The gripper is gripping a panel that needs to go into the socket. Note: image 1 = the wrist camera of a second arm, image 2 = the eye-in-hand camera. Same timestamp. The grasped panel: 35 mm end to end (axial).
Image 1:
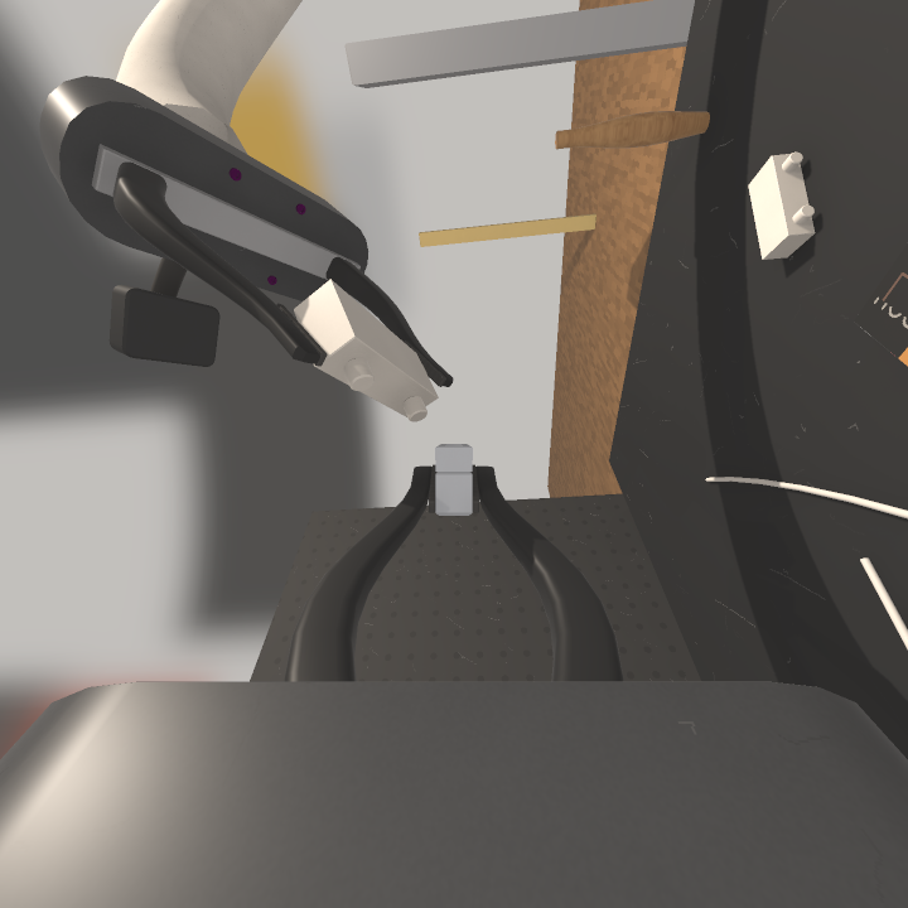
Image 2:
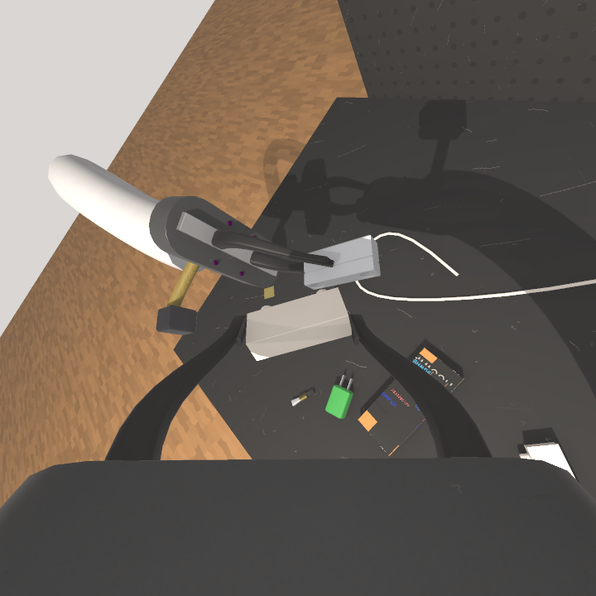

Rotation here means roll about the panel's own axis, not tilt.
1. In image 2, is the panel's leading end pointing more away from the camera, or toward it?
away

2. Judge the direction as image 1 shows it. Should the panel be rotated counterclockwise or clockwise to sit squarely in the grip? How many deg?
15° counterclockwise

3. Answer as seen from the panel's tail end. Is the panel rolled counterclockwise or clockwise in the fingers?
counterclockwise

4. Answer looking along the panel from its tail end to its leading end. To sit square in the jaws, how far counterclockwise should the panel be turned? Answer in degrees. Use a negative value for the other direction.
-15
